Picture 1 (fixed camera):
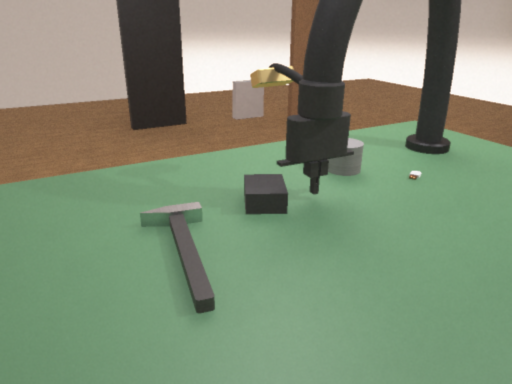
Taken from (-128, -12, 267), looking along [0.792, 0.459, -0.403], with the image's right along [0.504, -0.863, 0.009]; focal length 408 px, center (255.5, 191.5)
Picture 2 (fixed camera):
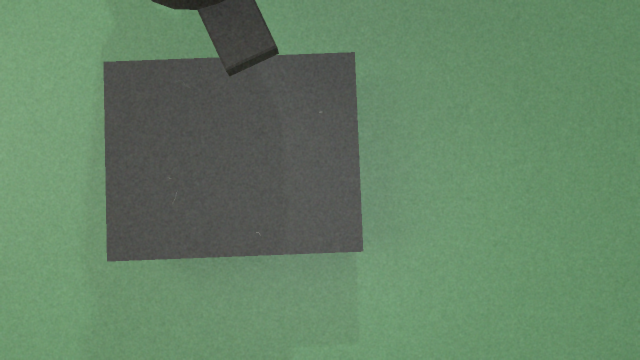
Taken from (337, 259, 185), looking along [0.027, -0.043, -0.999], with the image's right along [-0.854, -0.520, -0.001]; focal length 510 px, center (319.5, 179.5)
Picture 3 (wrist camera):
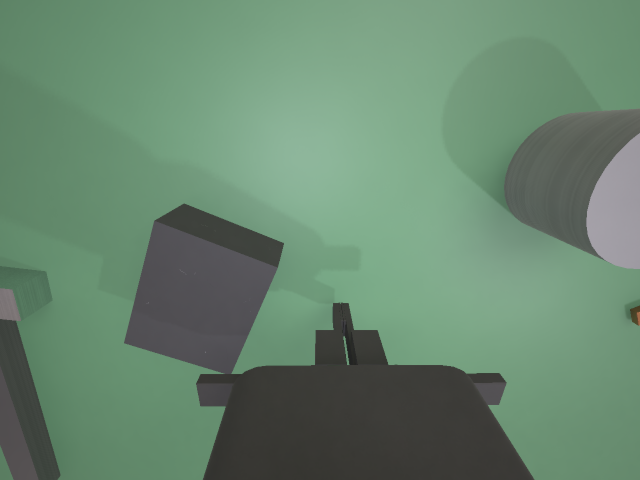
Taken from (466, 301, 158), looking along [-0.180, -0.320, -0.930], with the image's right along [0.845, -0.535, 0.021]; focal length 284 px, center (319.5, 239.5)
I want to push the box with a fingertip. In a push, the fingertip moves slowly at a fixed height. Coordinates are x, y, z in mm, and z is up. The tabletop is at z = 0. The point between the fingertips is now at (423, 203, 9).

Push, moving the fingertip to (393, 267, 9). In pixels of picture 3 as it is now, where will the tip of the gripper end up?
(238, 254)

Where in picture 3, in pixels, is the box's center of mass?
(207, 290)

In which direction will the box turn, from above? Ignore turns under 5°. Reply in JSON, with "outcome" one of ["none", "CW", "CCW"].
{"outcome": "CCW"}

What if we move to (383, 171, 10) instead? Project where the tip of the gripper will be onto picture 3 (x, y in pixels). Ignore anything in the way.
(313, 370)

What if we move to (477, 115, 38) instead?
(497, 401)

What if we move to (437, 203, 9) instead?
(360, 299)

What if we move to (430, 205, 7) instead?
(348, 299)

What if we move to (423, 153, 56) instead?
(395, 428)
